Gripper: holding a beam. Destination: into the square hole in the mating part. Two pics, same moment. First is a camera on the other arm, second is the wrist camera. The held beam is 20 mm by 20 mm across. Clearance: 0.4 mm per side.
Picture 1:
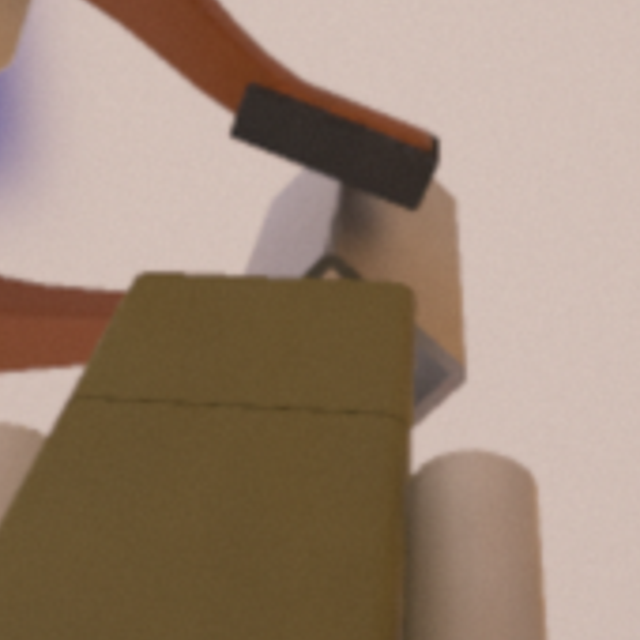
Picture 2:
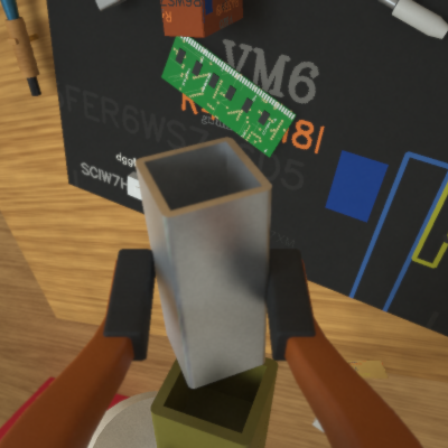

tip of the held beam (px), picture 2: (214, 345)
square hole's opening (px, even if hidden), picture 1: (274, 401)
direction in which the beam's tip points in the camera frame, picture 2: [0.06, 0.70, 0.72]
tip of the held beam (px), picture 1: (335, 374)
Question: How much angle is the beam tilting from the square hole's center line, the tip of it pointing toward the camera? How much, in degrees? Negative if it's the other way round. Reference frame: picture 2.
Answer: 1
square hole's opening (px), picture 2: (216, 385)
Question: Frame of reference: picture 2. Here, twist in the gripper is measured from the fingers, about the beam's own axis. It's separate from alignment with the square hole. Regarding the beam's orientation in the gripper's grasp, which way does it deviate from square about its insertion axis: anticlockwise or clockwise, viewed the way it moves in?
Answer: Anticlockwise
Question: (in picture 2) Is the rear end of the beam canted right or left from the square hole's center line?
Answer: left
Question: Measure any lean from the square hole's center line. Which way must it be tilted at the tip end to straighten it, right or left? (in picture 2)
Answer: left
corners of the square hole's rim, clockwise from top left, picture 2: (194, 344), (266, 366), (241, 433), (162, 405)
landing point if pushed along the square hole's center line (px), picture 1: (327, 427)
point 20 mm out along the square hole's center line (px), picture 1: (298, 301)
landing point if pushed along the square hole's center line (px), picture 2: (214, 367)
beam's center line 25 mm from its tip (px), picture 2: (208, 274)
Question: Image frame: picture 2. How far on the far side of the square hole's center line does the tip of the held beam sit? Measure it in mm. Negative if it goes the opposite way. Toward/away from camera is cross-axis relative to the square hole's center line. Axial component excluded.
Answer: 6
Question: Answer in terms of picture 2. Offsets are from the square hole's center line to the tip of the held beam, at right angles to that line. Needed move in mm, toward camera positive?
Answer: 6 mm
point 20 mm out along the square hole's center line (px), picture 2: (217, 337)
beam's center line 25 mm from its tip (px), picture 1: (351, 276)
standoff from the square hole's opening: 9 mm
